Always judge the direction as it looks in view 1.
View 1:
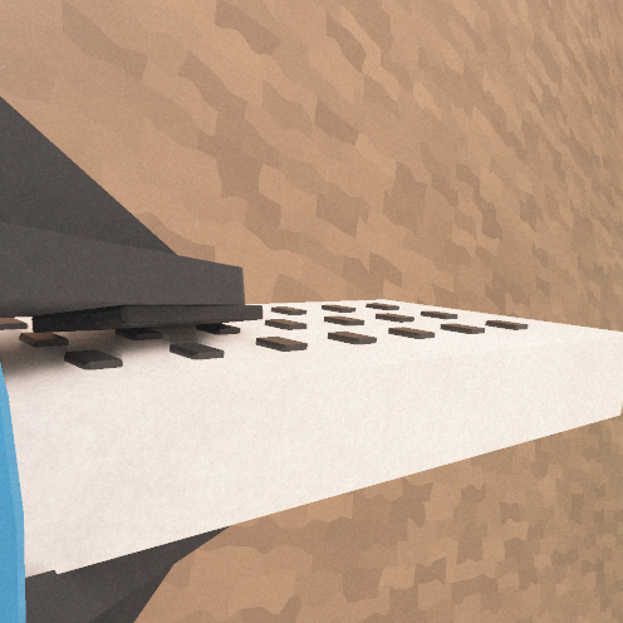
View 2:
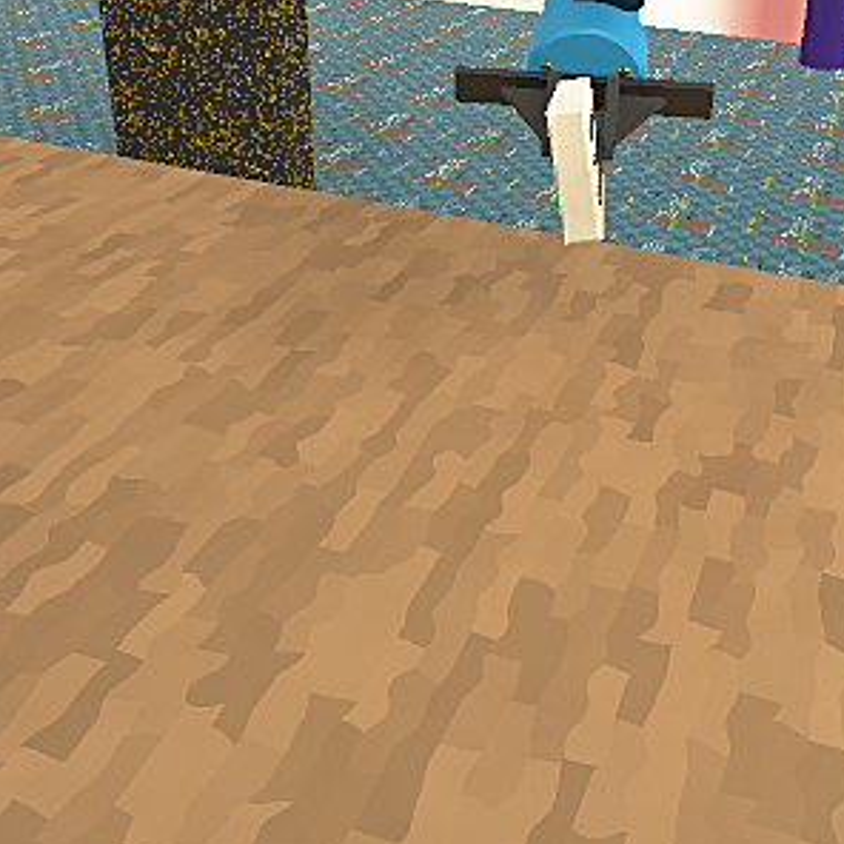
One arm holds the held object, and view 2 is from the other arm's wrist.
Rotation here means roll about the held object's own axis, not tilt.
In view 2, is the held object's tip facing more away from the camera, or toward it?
toward
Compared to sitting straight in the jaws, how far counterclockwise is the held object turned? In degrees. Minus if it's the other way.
-12
